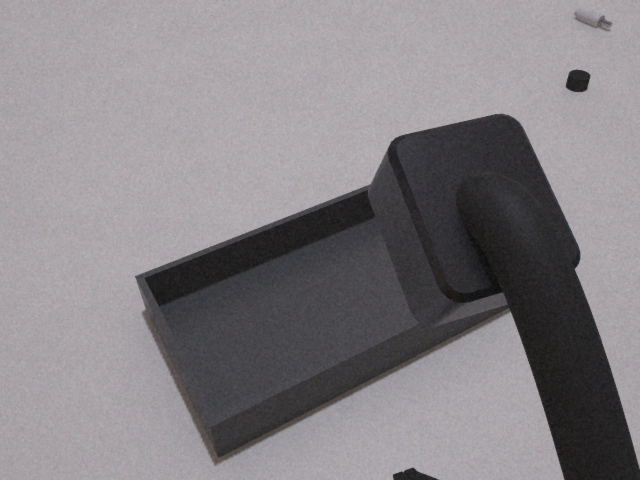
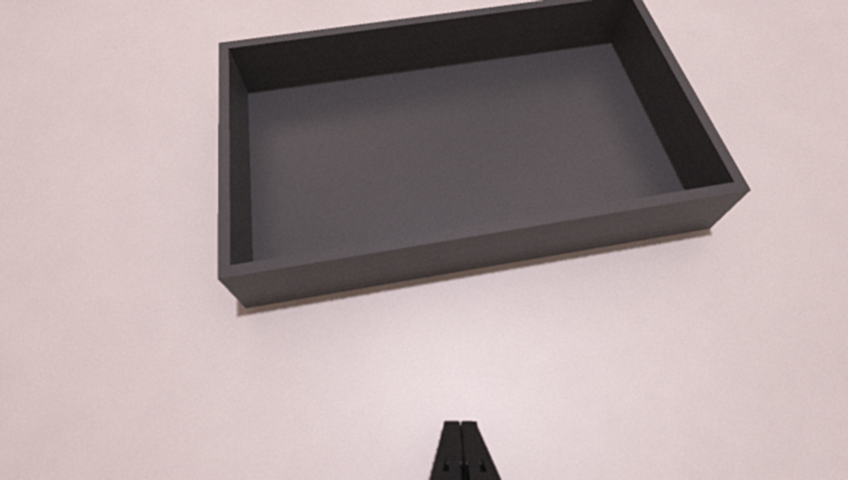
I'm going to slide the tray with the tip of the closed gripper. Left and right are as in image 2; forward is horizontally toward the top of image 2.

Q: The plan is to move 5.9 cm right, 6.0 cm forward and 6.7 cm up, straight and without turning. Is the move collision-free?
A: Yes.

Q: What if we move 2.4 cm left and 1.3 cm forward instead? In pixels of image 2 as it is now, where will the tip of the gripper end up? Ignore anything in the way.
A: (384, 392)

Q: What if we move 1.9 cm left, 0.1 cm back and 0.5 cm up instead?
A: (398, 436)
